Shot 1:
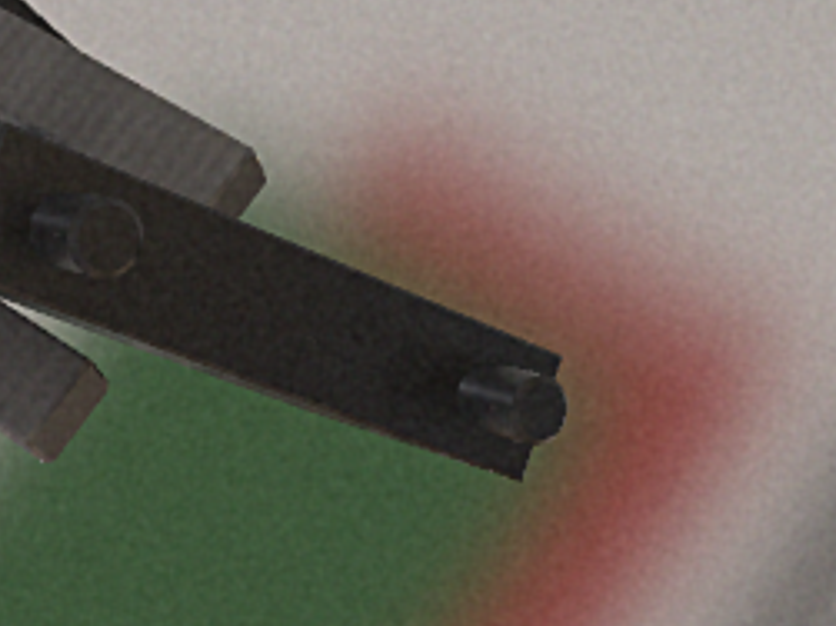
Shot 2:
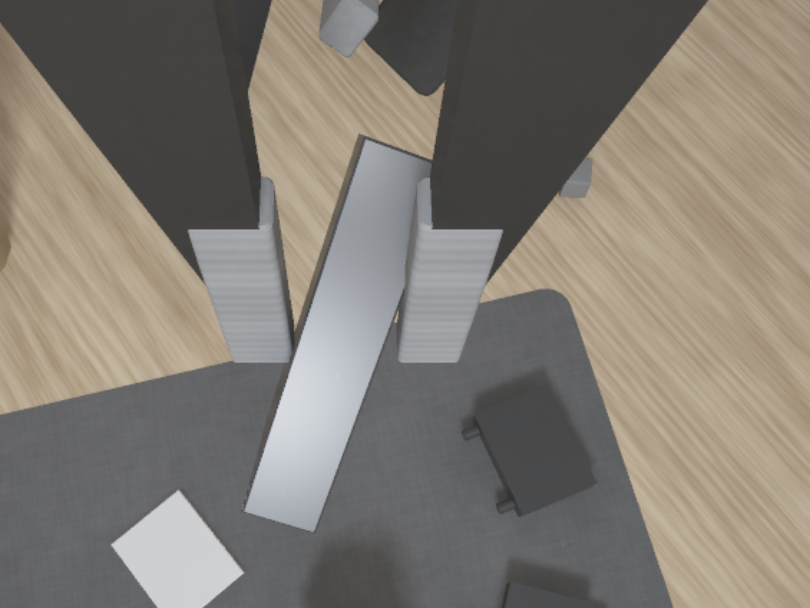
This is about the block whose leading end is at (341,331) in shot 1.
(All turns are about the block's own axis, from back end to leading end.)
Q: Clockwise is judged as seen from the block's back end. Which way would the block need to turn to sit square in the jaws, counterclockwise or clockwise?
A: Counterclockwise
